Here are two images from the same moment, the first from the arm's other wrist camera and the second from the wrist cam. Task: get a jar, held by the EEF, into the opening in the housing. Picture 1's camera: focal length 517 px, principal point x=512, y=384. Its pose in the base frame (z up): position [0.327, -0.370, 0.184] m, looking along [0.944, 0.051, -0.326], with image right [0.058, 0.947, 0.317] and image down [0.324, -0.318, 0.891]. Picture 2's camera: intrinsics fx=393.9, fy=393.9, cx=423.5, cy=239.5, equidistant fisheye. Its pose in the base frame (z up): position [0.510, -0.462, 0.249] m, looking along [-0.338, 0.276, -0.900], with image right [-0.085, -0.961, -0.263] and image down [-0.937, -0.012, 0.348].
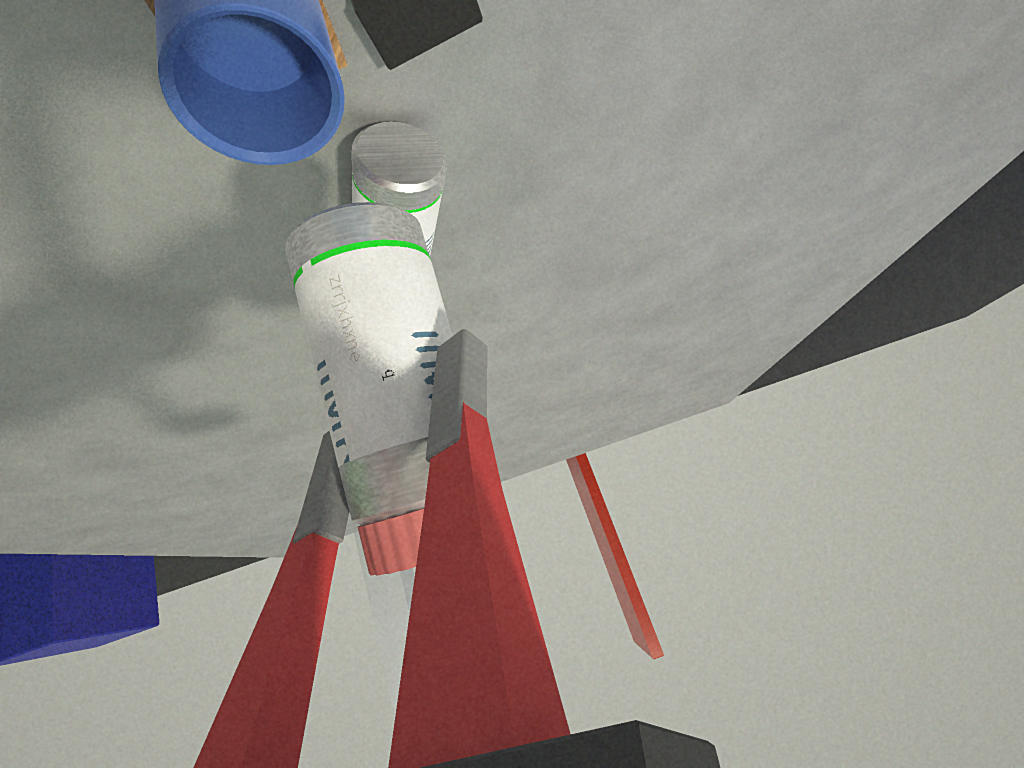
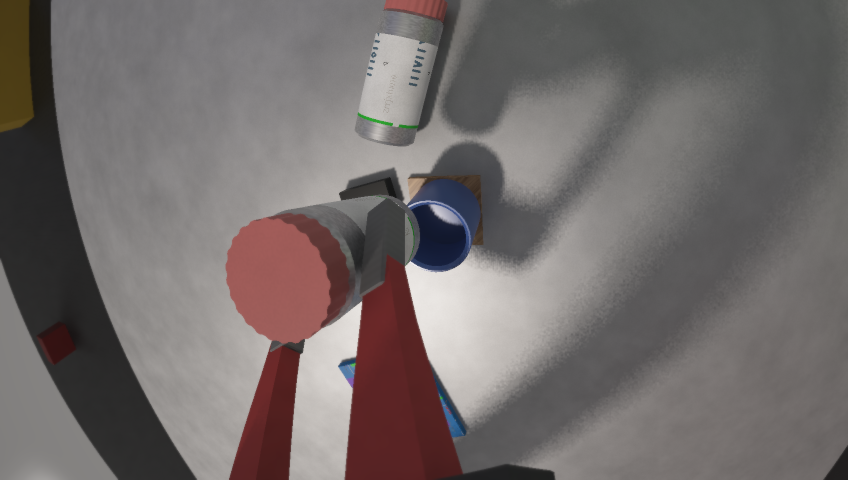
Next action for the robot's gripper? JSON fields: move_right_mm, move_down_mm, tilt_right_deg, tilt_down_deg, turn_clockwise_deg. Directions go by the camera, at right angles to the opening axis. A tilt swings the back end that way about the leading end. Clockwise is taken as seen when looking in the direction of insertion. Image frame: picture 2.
{"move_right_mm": 14.7, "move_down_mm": 18.9, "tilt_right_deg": 0, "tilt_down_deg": 16, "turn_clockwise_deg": 0}
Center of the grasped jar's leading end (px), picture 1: x=354, y=235
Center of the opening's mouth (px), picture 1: x=258, y=96
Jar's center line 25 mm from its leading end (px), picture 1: x=376, y=316
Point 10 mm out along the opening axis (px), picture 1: x=262, y=119
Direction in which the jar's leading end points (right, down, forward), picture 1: [-0.28, -0.95, 0.14]
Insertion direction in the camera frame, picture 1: [-0.31, -0.86, 0.41]
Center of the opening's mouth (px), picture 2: x=431, y=237
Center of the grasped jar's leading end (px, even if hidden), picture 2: x=382, y=233
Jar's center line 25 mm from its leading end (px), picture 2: x=363, y=242
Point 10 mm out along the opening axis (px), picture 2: x=427, y=245
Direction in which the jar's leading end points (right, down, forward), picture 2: [0.24, -0.16, 0.96]
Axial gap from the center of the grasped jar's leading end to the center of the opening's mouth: 39 mm
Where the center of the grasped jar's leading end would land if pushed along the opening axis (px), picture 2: x=406, y=204
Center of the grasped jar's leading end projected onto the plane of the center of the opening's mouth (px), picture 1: x=331, y=143

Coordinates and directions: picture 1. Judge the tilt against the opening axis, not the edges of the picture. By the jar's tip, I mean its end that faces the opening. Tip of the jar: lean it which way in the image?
Right
